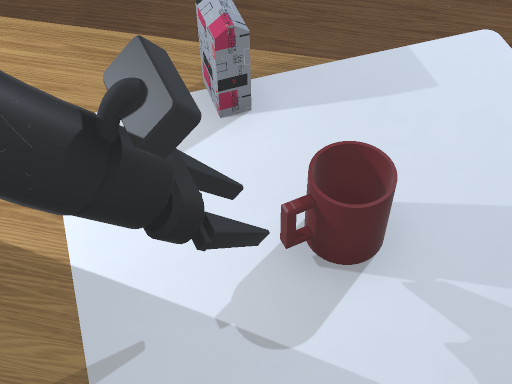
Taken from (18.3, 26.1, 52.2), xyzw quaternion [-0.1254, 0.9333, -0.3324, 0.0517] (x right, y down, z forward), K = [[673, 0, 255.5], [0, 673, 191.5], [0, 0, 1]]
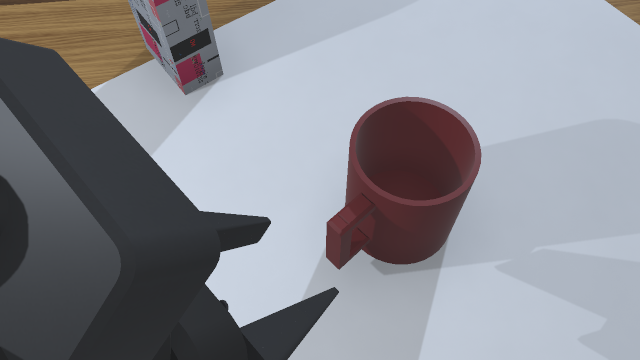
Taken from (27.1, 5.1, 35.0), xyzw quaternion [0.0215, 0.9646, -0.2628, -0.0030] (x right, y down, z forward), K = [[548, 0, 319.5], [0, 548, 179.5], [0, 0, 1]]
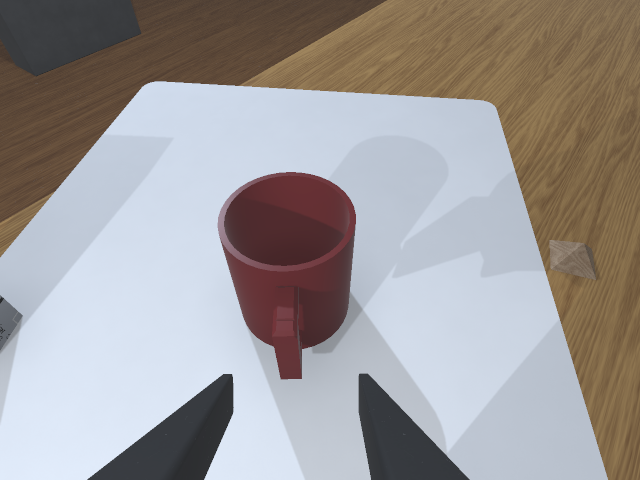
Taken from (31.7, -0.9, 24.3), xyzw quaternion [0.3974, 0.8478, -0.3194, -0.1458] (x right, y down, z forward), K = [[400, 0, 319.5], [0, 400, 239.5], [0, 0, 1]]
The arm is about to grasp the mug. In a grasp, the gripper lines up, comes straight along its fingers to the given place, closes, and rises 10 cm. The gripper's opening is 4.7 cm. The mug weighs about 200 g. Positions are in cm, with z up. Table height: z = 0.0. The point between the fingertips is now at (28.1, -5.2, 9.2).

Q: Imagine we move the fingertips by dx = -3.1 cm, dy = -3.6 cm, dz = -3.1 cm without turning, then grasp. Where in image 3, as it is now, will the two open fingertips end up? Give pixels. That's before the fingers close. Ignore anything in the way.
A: (240, 323) and (333, 322)

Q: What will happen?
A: It's held firmly, and lifts cleanly.

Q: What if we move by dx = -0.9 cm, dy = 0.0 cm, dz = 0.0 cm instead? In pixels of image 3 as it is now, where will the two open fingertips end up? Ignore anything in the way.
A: (251, 374) and (372, 373)

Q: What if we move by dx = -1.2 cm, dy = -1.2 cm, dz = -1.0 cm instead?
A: (240, 361) and (351, 361)

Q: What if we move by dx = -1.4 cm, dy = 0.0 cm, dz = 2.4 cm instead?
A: (251, 337) and (386, 337)

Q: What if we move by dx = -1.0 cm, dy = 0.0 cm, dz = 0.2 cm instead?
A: (253, 371) and (375, 371)

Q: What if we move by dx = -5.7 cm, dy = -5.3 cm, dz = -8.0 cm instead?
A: (265, 319) and (336, 318)

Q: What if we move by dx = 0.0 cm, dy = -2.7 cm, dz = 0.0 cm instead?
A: (188, 350) and (304, 350)

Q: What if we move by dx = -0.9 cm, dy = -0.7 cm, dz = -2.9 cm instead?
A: (248, 390) and (353, 390)

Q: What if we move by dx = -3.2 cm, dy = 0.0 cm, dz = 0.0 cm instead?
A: (291, 333) and (404, 333)
